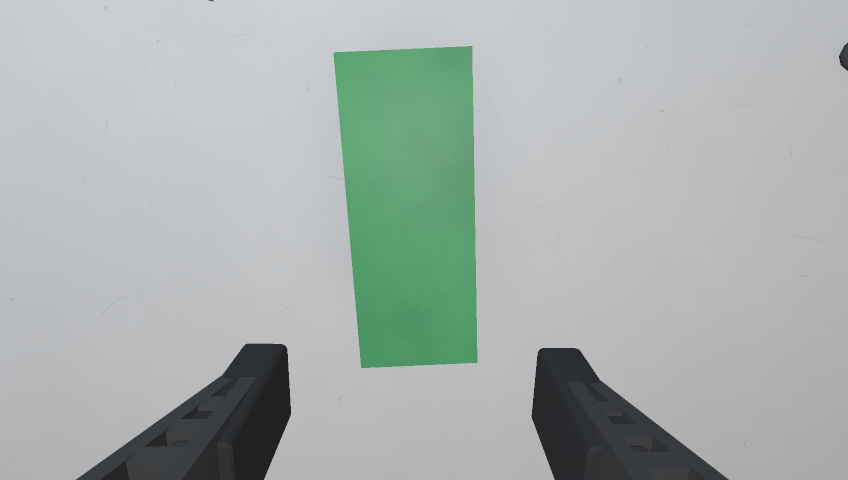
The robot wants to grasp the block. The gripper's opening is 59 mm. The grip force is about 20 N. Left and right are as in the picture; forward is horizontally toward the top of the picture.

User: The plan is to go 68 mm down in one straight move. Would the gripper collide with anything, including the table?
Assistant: No.
